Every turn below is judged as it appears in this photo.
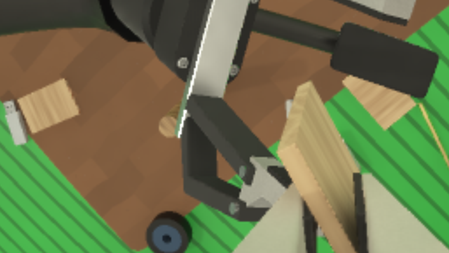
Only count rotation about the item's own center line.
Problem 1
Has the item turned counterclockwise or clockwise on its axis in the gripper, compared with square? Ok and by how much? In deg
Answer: 23° counterclockwise
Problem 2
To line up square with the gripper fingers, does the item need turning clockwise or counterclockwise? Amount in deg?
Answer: 23° clockwise
